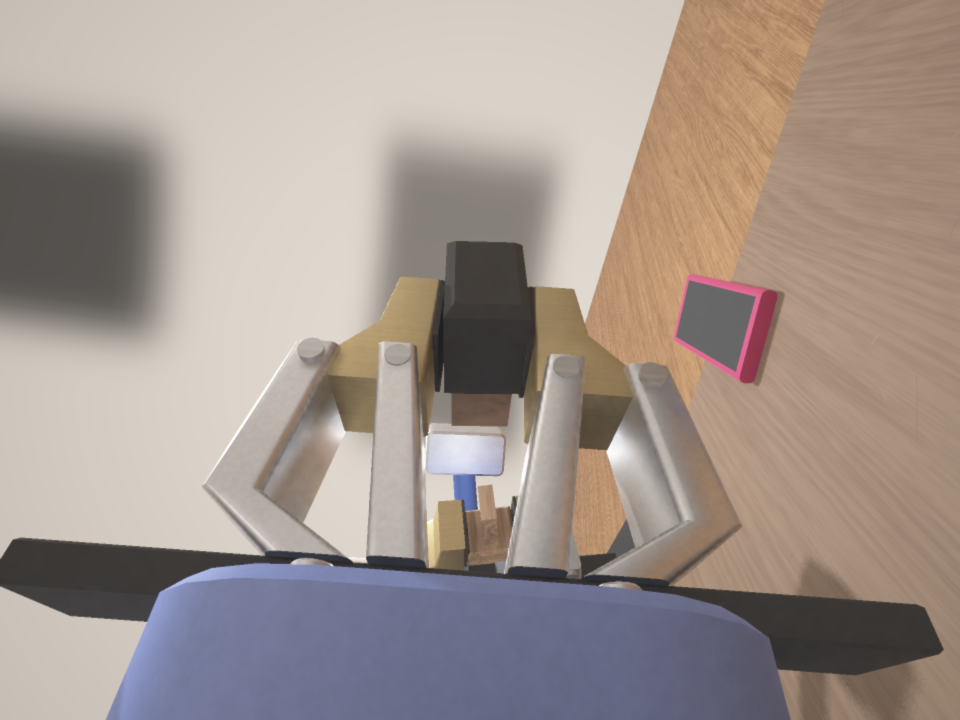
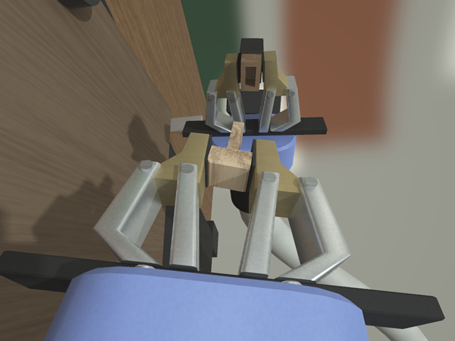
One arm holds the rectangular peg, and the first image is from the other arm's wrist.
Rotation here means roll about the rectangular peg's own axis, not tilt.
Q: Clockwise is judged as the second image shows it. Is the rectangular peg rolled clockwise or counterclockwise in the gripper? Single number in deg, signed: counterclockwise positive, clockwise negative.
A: 0

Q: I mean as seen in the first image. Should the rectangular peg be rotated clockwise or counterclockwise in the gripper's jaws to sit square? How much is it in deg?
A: 0°

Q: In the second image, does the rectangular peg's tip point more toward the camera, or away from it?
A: away

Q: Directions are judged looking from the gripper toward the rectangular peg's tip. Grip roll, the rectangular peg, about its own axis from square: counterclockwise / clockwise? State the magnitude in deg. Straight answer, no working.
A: 0°

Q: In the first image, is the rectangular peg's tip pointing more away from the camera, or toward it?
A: toward
